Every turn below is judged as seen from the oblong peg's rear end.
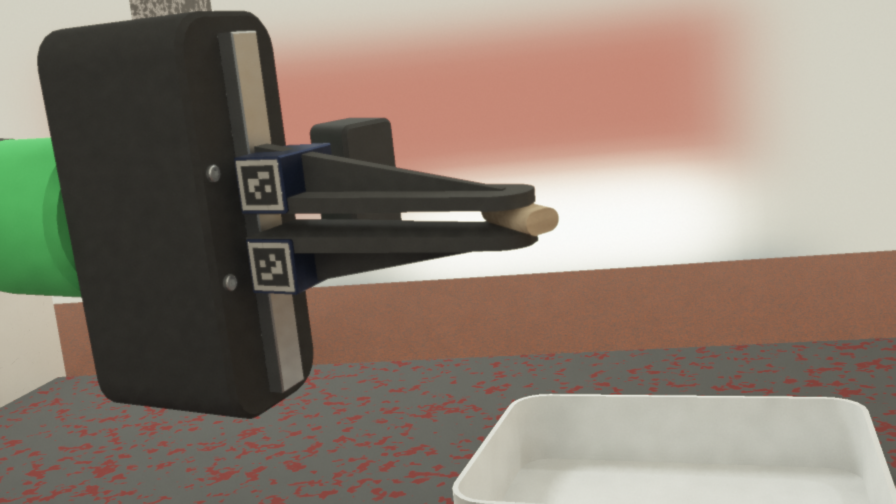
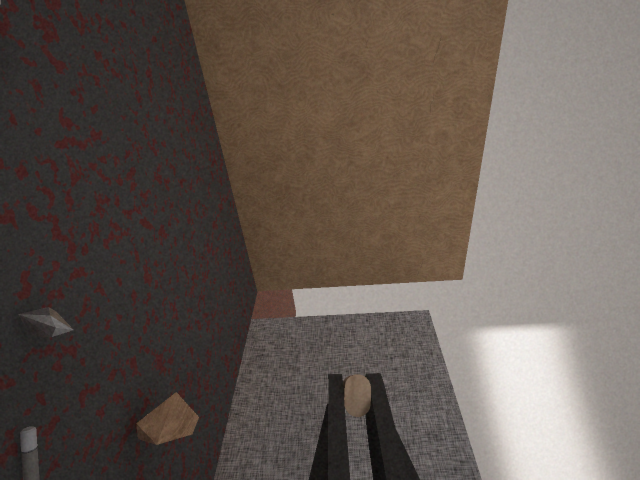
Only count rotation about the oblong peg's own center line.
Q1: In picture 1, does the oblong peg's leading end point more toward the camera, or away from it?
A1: toward
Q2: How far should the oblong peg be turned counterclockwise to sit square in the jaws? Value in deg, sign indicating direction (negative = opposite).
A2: 5
